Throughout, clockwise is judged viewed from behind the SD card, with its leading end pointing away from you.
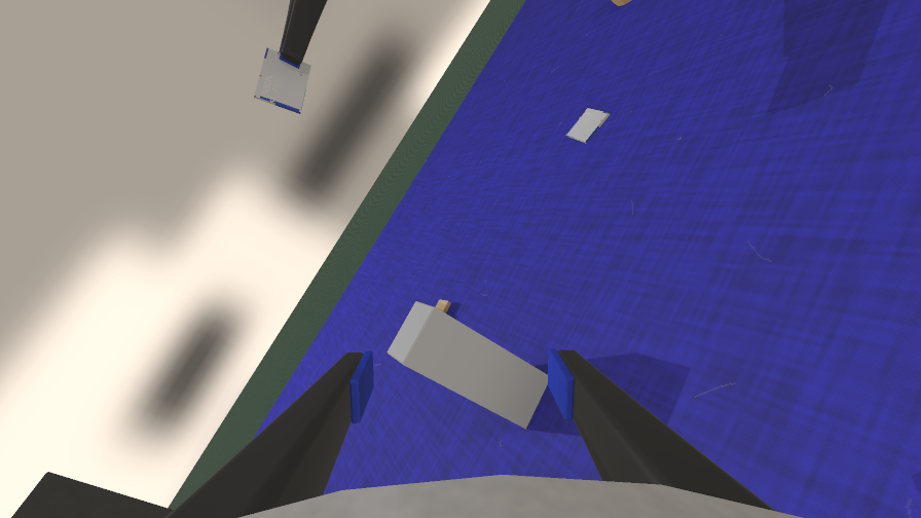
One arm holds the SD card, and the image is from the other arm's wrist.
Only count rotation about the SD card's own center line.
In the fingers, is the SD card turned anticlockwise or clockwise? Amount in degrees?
Clockwise, 4.4 degrees

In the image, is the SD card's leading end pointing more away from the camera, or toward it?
Toward
